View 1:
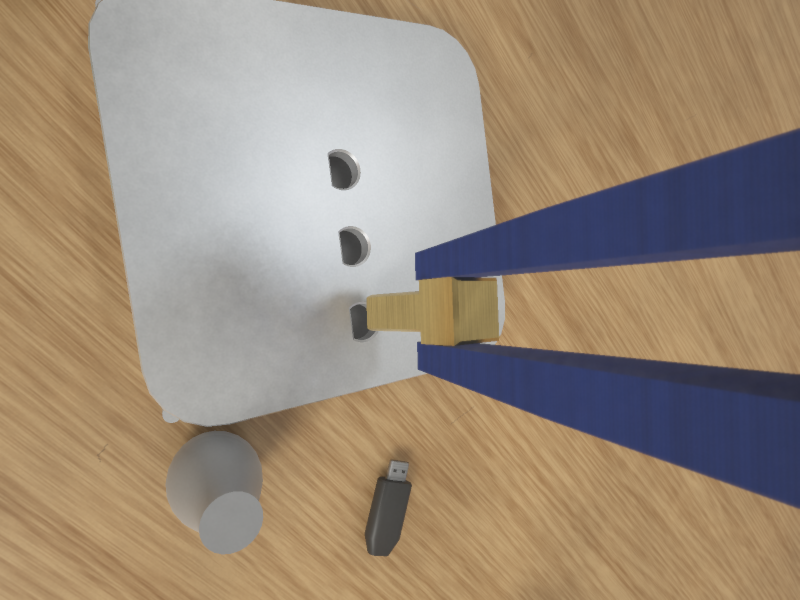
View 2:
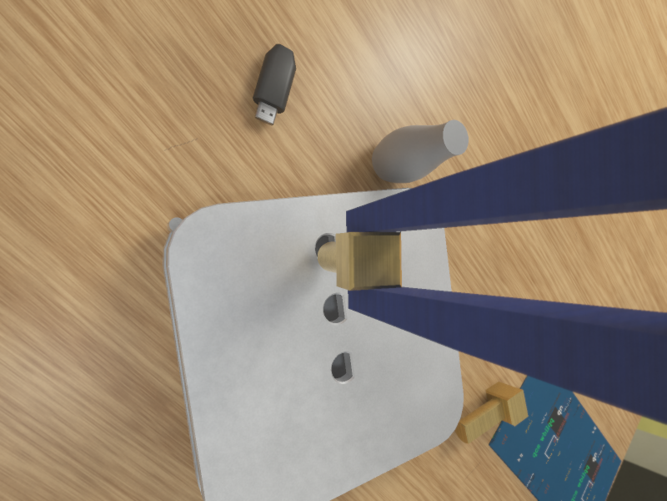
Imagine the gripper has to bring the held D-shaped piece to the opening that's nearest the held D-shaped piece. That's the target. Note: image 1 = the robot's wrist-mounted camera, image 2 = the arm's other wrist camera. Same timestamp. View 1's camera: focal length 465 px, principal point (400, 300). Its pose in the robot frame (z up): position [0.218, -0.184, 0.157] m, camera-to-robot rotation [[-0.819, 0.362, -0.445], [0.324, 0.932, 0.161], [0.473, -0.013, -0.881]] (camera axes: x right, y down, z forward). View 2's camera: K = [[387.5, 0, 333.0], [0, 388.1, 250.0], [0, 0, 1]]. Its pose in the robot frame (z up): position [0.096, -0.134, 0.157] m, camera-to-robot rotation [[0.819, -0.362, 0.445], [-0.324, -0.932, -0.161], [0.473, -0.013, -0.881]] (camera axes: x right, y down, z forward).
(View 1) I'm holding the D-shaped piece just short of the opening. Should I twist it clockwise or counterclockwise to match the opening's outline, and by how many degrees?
Counterclockwise, 7 degrees.
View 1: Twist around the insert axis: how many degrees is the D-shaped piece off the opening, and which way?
7°, clockwise
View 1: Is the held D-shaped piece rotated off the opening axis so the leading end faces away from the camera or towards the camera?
Towards
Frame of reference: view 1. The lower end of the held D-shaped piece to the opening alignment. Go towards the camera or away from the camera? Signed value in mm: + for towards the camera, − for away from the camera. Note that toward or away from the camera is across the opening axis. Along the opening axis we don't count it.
1.6
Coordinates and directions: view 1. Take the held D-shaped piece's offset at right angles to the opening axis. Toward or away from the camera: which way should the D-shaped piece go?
Toward the camera
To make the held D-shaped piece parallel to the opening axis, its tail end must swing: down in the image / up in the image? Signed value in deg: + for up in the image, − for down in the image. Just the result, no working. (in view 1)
-2
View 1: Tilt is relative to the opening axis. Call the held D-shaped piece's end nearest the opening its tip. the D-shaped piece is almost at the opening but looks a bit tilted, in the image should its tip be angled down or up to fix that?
its tip should be angled up.
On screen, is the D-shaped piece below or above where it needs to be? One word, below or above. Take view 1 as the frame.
above
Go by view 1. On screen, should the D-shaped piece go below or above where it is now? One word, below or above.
below
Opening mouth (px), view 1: (362, 322)
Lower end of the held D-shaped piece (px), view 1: (374, 312)
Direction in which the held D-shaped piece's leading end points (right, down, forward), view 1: [-0.63, 0.04, 0.78]
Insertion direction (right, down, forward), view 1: [-0.47, 0.01, 0.88]
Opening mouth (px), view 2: (329, 249)
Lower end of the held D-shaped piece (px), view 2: (331, 256)
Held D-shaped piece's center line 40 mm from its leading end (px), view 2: (373, 260)
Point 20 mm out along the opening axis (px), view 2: (355, 248)
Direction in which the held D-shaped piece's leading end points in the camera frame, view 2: [-0.30, -0.01, 0.95]
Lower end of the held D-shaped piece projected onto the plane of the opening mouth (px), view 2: (325, 256)
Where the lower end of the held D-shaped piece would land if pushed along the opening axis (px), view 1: (367, 312)
